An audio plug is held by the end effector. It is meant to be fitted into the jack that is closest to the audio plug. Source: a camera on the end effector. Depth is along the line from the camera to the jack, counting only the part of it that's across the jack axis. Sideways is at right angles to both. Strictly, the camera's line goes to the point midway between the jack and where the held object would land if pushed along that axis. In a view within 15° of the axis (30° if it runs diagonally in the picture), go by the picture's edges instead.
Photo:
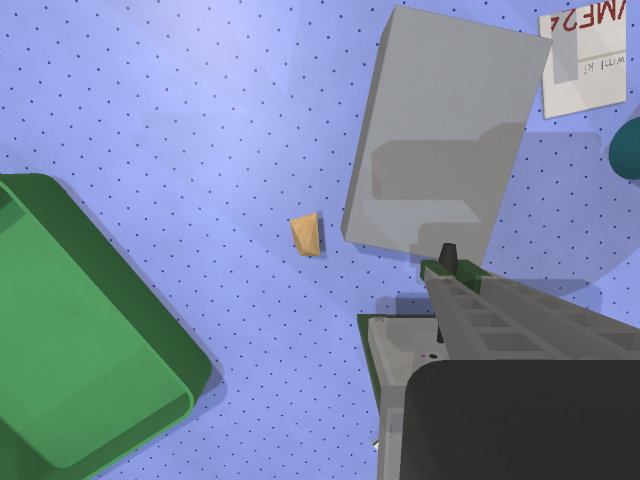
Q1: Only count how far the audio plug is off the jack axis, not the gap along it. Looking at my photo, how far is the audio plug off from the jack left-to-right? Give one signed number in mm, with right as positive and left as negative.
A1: +3 mm
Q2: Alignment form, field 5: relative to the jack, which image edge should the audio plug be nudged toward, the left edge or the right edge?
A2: Left edge
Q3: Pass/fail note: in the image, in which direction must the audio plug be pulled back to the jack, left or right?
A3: Left
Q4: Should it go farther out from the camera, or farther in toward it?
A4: Farther in toward the camera, 2 mm.
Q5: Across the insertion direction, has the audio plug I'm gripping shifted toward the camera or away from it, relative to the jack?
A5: It has shifted away from the camera.
